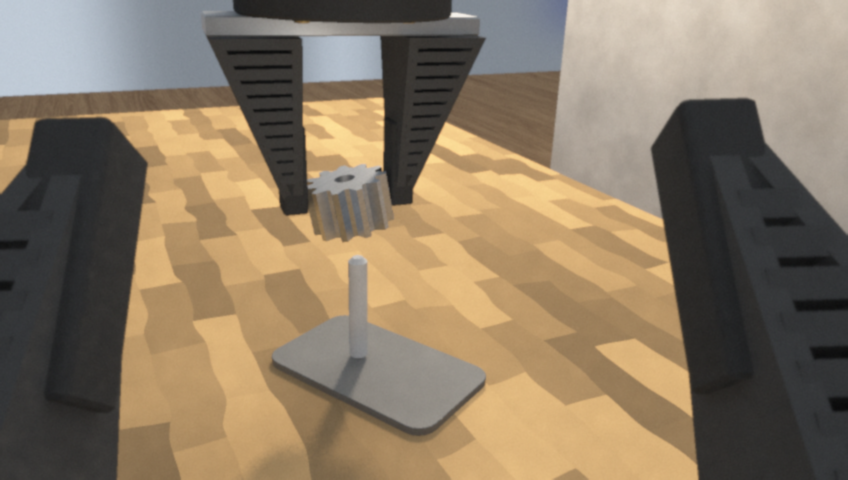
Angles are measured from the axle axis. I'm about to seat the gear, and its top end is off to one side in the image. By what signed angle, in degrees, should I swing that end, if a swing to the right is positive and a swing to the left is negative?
10°
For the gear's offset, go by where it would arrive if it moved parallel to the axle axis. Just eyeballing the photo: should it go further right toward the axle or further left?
It should go further right.
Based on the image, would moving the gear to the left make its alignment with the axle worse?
Yes
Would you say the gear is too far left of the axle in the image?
Yes
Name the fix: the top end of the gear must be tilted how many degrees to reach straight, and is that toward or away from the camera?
2 degrees away from the camera
